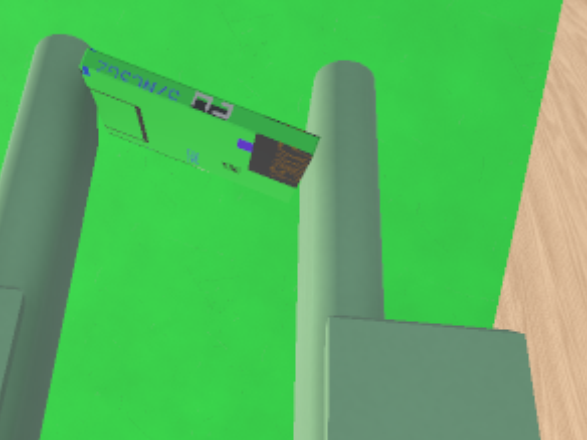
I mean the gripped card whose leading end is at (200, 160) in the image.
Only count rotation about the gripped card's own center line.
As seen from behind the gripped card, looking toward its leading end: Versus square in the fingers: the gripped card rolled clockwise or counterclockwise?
Clockwise
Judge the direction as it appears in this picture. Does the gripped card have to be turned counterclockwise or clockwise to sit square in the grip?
Counterclockwise
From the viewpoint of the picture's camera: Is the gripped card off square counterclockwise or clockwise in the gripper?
Clockwise
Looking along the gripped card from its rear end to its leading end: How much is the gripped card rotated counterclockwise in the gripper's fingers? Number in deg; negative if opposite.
-16
